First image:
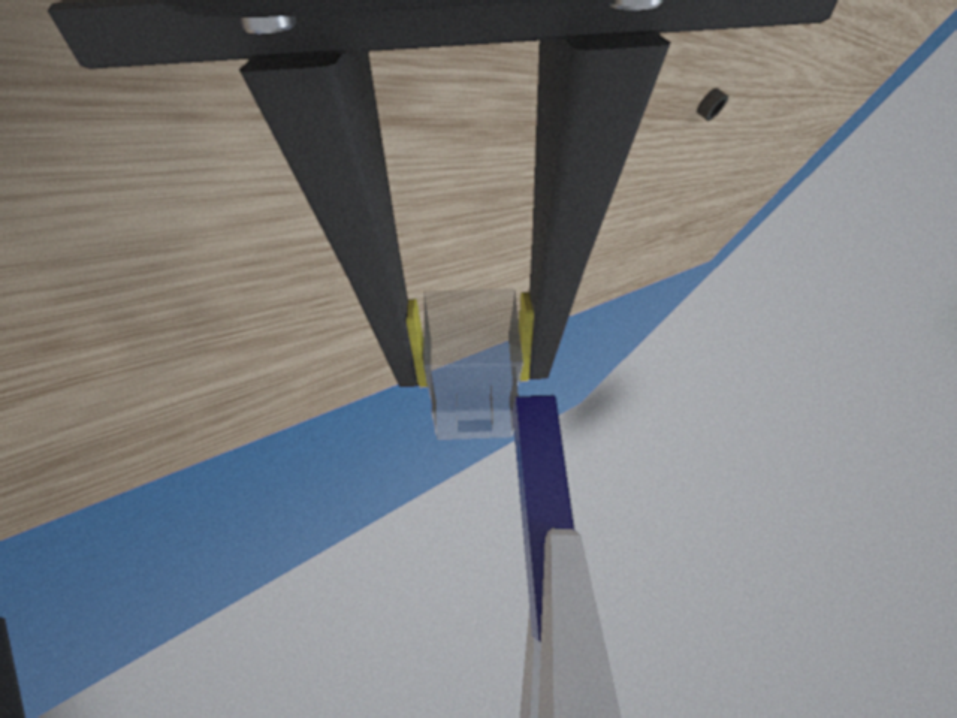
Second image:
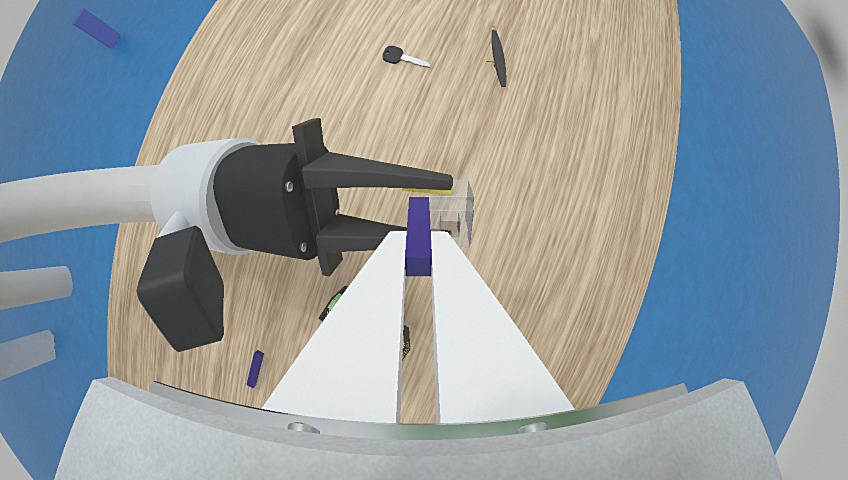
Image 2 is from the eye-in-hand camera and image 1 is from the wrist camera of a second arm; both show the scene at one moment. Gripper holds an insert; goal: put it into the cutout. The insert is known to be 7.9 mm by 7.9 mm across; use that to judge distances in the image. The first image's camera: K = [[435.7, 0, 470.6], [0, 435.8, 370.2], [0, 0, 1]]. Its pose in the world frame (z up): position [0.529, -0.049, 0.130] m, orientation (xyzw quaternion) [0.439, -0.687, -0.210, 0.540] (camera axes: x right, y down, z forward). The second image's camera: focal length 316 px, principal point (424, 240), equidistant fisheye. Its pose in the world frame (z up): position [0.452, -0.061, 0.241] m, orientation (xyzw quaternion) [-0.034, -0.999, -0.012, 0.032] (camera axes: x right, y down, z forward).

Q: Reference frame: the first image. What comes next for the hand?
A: Move the insert 1.3 cm to the left and 1.2 cm away from the viewer. Then slide it straight in.
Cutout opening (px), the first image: (475, 426)
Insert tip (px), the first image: (532, 401)
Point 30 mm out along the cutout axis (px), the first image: (482, 570)
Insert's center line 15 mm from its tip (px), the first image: (541, 476)
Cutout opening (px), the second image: (450, 229)
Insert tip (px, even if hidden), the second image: (419, 205)
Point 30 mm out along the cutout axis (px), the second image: (457, 273)
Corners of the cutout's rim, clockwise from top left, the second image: (441, 221), (460, 221), (459, 237), (440, 237)
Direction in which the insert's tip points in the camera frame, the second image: [-0.01, -0.54, 0.84]
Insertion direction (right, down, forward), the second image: [-0.01, -0.54, 0.84]
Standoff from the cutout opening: 0.0 cm
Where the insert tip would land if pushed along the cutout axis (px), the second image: (419, 205)
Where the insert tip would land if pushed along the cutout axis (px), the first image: (532, 401)
